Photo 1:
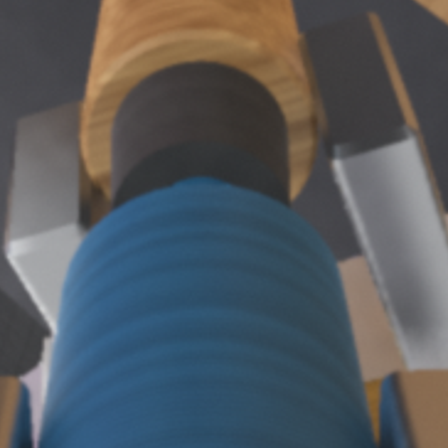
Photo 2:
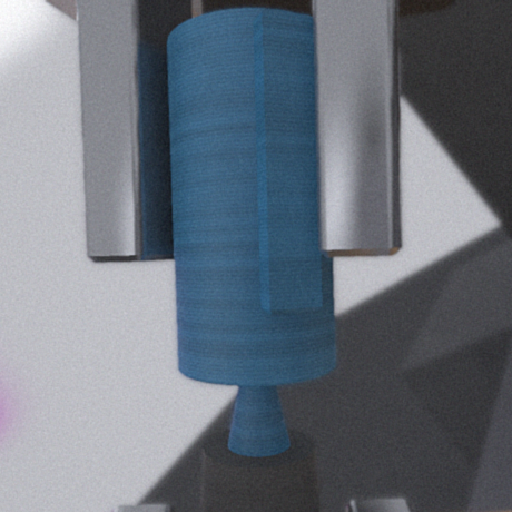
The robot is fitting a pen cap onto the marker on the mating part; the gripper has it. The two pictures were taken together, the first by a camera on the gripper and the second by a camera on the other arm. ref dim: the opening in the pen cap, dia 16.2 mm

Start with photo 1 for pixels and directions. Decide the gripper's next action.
It's lined up and straight, so guide it straight on.
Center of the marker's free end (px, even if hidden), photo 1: x=202, y=287
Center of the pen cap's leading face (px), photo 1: x=203, y=304
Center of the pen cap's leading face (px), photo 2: x=256, y=366
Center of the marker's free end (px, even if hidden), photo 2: x=257, y=381
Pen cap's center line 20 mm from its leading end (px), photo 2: x=252, y=204
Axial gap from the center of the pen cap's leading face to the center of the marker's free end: 2 mm
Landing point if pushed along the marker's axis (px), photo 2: x=257, y=381
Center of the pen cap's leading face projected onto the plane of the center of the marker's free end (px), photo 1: x=202, y=287
